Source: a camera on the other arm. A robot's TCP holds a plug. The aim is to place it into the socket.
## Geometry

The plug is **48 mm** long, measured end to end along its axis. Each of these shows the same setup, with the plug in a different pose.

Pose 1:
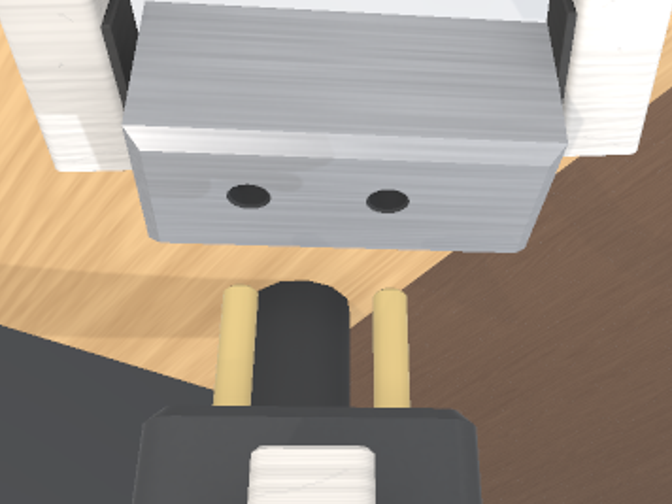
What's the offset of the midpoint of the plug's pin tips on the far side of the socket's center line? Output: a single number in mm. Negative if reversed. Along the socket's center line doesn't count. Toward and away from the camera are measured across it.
0.0
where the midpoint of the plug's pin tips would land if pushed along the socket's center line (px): (318, 199)

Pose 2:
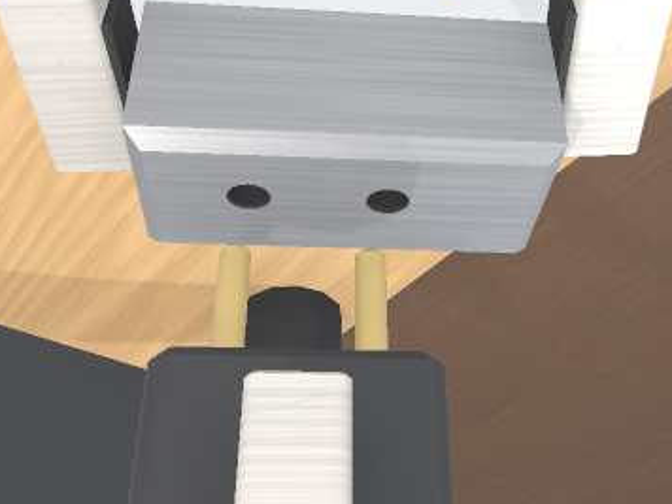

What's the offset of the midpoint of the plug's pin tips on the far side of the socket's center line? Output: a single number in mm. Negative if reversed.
7.7
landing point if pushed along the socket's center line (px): (304, 228)

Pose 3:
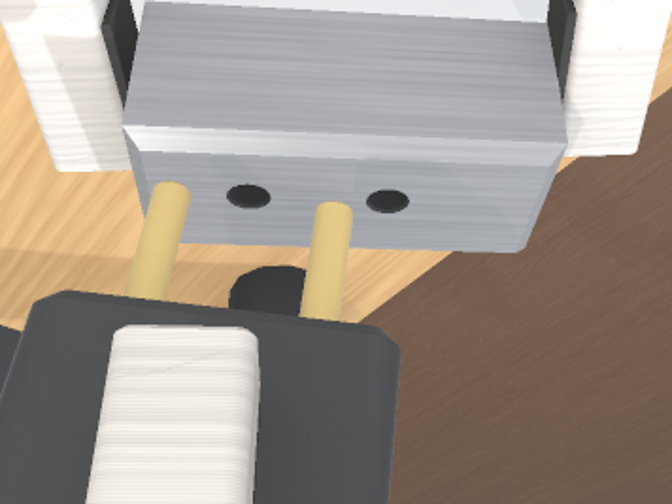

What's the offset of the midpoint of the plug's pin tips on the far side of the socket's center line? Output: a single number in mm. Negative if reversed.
-14.2
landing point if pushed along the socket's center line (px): (259, 132)

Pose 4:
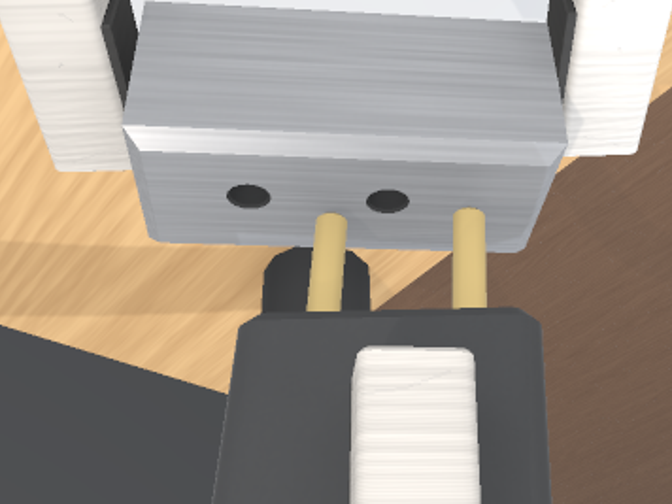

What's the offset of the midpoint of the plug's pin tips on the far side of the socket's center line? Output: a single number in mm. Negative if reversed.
1.3
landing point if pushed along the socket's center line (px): (399, 204)
